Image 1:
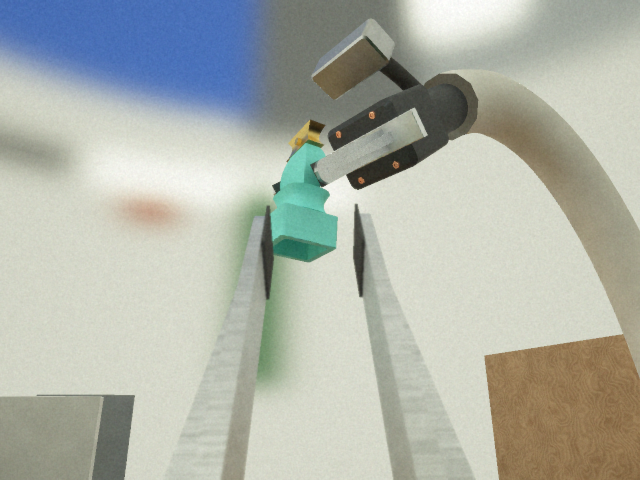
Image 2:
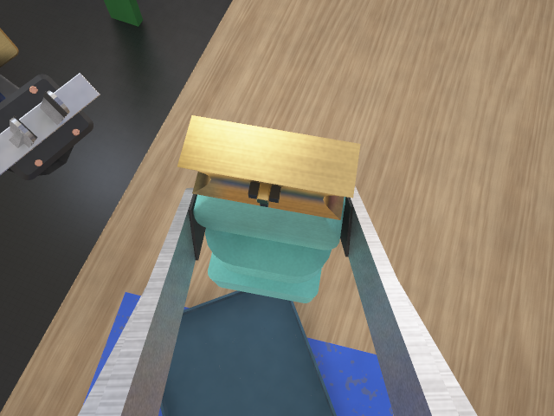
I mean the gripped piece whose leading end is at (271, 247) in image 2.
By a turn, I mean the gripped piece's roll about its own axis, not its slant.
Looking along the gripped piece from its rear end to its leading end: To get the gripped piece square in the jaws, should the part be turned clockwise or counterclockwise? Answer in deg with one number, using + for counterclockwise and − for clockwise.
+12
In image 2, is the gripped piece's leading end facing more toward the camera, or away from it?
Away
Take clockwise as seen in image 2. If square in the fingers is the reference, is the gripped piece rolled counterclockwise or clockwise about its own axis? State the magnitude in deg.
Clockwise, 12°
